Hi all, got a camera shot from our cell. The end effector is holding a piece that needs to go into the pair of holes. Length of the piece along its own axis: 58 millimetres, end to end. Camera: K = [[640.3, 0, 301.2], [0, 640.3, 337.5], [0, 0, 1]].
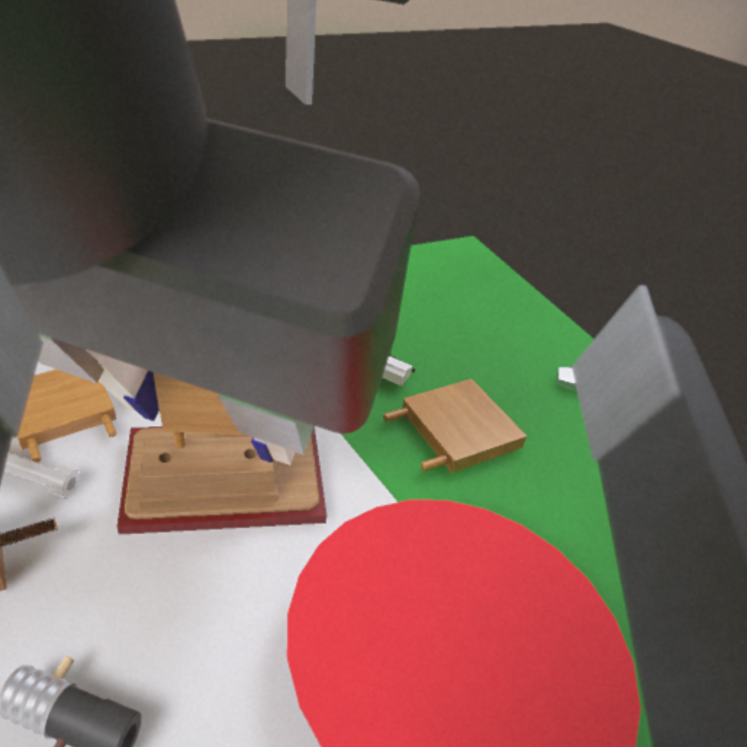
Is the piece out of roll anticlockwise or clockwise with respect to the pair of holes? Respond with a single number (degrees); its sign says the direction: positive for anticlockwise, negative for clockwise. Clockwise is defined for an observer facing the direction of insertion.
-7.2

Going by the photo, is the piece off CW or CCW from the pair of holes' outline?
It's off 7.2° CW.

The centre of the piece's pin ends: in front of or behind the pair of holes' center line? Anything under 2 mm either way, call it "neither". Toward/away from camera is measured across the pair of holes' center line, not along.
Behind

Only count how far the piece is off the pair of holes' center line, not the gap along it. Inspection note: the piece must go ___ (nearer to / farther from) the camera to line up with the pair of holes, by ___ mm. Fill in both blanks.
Nearer to, 3 mm

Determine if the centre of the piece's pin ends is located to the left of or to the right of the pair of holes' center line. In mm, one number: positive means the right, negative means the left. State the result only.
6

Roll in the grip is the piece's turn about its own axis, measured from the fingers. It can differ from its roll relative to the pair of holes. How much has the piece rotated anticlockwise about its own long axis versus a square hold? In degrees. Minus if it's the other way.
17.7

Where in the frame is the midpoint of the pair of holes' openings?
(208, 455)

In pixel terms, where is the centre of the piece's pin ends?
(222, 447)

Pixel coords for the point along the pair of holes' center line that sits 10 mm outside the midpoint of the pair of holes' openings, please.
(206, 440)

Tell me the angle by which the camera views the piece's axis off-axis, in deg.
38.7°

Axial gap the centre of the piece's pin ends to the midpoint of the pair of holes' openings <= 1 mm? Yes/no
Yes

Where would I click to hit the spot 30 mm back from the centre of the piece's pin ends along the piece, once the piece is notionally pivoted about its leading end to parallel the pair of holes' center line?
(219, 400)

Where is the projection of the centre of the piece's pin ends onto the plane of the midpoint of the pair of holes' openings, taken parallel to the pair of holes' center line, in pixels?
(222, 448)
